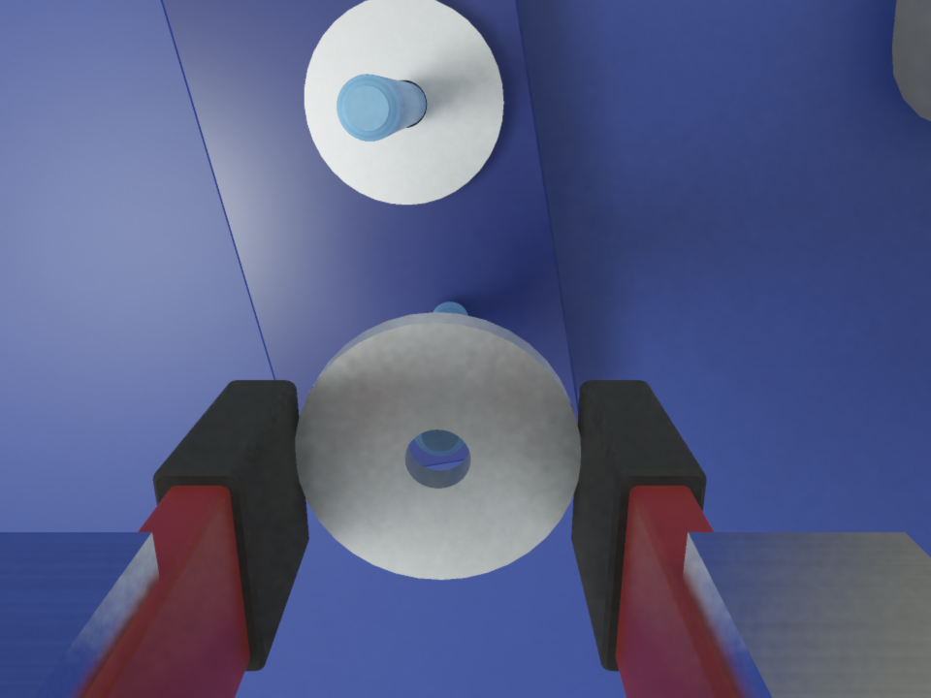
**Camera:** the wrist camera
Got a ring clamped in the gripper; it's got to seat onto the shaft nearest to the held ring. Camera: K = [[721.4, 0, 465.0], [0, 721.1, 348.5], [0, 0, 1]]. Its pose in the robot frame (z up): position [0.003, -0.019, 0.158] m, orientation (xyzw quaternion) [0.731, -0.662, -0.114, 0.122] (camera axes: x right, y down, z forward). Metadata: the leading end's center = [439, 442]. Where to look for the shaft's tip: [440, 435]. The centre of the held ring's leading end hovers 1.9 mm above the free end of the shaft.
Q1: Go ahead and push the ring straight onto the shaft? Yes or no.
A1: Yes. It's lined up and straight, so push it straight on.
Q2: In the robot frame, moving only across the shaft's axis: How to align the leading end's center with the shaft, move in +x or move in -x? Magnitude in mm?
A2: +x, 0.1 mm
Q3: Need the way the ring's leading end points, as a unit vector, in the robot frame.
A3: [0.00, -0.01, -1.00]
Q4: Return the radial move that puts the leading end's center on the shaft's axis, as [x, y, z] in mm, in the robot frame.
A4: [0.1, 0.0, 0.0]
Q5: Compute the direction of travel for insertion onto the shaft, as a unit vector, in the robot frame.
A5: [0.00, 0.00, -1.00]
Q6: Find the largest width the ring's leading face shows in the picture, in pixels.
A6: 272 px
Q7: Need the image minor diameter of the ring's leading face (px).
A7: 245 px
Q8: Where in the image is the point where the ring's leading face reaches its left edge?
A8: [303, 431]
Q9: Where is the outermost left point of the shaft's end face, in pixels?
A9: [421, 433]
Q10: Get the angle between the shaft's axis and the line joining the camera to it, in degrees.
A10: 26.2°
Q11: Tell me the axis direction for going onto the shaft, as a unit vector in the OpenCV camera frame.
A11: [0.00, -0.33, 0.94]
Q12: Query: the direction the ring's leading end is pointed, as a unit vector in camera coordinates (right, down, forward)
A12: [0.01, -0.33, 0.94]
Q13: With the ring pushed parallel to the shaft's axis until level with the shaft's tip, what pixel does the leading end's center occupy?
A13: [440, 435]
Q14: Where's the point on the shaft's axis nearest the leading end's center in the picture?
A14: [439, 442]
